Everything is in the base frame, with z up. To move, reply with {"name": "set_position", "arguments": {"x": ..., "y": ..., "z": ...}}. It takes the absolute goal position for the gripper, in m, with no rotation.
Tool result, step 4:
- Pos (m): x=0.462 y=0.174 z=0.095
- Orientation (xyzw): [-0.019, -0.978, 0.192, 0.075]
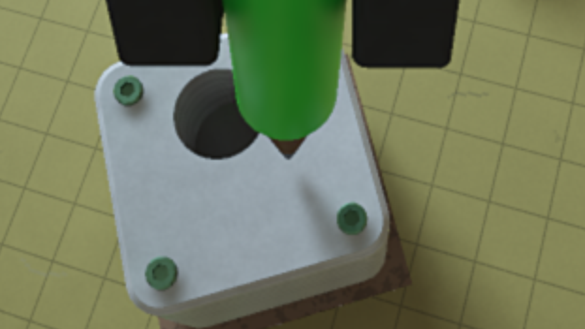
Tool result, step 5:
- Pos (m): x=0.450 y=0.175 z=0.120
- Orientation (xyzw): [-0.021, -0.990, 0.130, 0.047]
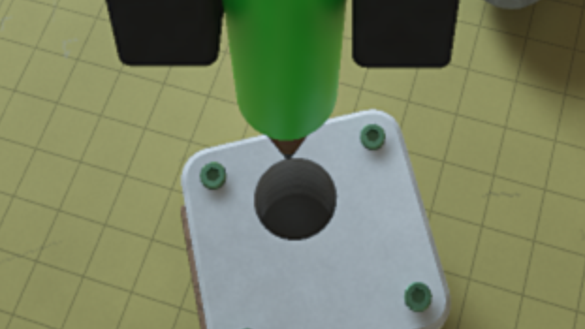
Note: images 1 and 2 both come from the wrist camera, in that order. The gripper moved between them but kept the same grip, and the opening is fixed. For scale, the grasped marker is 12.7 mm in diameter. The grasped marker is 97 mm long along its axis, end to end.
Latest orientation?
[-0.021, -0.990, 0.130, 0.047]
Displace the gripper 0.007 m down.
{"name": "set_position", "arguments": {"x": 0.450, "y": 0.175, "z": 0.113}}
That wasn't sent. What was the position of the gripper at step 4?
x=0.462 y=0.174 z=0.095
